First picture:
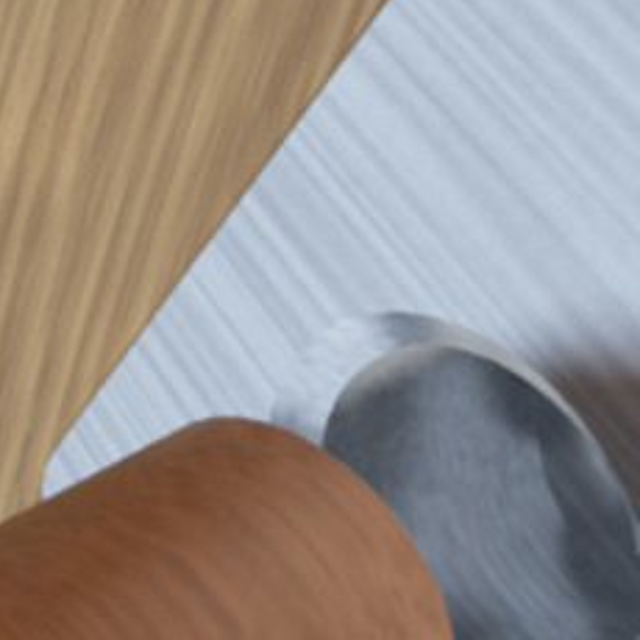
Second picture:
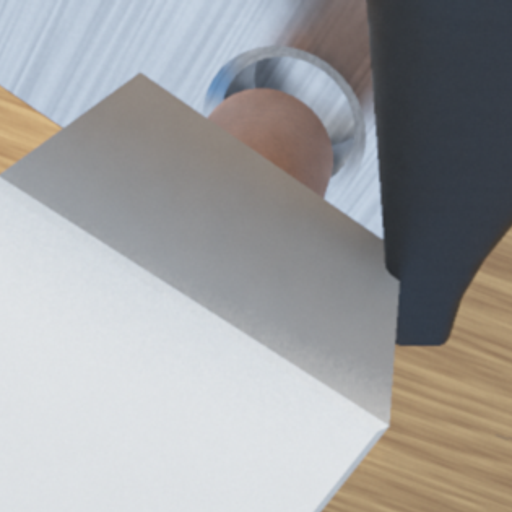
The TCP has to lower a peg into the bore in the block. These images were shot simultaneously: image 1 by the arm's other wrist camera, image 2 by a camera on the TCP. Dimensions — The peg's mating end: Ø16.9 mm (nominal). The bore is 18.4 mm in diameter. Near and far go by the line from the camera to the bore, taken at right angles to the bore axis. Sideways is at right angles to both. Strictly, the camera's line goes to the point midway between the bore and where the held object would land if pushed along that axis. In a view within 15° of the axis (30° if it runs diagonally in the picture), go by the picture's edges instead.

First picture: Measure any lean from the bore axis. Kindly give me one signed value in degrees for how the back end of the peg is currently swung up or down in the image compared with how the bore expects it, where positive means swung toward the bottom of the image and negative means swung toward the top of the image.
+11°
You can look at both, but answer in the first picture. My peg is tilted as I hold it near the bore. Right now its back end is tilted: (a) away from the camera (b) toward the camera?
b
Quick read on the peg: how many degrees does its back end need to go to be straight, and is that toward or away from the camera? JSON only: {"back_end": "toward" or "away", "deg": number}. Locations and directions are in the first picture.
{"back_end": "away", "deg": 2}
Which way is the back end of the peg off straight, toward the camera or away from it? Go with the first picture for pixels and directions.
Toward the camera, by 2°.
